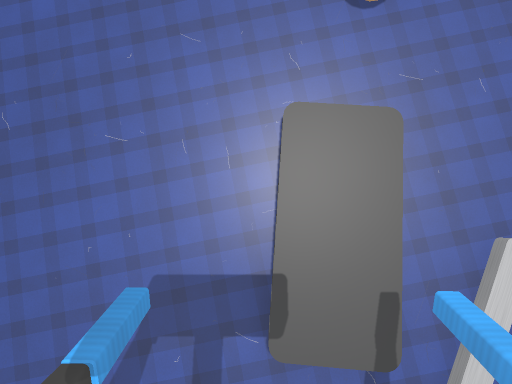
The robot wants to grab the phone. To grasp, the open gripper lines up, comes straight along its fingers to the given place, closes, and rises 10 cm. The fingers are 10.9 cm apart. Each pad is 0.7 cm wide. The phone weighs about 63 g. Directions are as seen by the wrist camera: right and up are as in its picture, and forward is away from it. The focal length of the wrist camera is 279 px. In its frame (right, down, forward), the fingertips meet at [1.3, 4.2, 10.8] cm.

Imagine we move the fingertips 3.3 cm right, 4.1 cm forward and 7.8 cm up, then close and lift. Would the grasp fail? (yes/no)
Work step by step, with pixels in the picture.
Open fingertips: [239, 123] and [445, 122]
Their height above the table: 1.6 cm
Way in: clear.
Between the pads: nothing. They close 0.7 cm short of it.
Answer: yes
